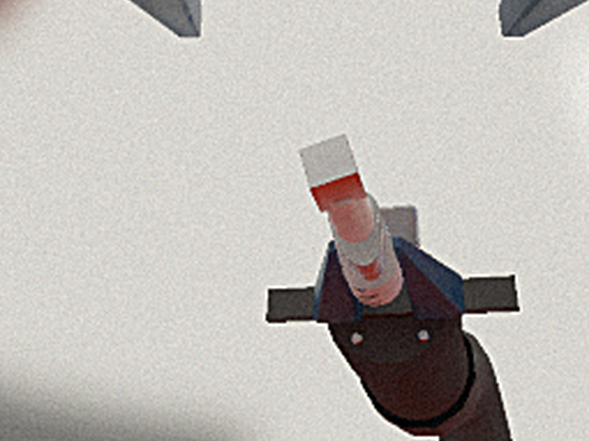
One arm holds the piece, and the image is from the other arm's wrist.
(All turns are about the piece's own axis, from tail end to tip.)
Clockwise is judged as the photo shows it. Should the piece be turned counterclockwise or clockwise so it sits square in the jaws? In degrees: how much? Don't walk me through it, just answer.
16° clockwise
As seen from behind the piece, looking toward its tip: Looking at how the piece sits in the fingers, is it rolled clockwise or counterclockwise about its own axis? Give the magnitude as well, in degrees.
16° clockwise
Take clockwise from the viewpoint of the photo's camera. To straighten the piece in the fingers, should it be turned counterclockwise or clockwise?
Clockwise
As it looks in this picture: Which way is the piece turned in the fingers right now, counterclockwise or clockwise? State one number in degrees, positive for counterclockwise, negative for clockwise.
16
